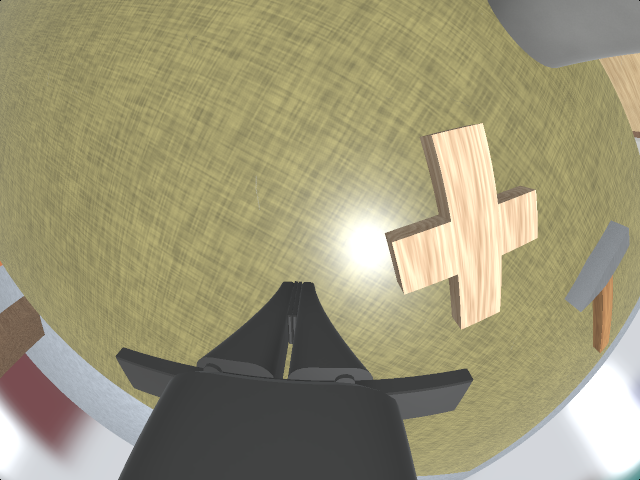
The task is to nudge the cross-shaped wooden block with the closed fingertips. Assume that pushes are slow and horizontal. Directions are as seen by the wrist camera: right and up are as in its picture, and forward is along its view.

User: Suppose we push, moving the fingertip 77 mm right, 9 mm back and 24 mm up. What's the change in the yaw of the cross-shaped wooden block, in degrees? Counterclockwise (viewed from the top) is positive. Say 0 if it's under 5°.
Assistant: 0
